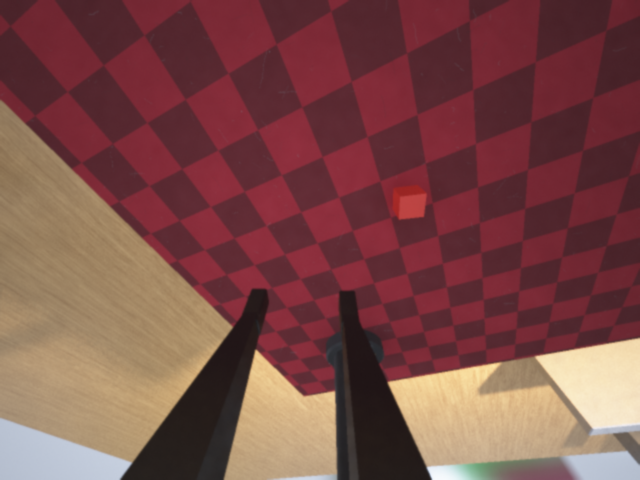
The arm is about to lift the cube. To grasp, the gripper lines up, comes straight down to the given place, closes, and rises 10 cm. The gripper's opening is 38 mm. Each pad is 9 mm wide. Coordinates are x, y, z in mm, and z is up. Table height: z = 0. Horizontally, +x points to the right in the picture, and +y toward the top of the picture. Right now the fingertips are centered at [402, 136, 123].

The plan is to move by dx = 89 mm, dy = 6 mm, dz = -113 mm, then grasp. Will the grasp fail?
No

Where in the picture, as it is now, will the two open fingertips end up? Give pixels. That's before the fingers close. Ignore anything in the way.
[386, 203] and [427, 203]
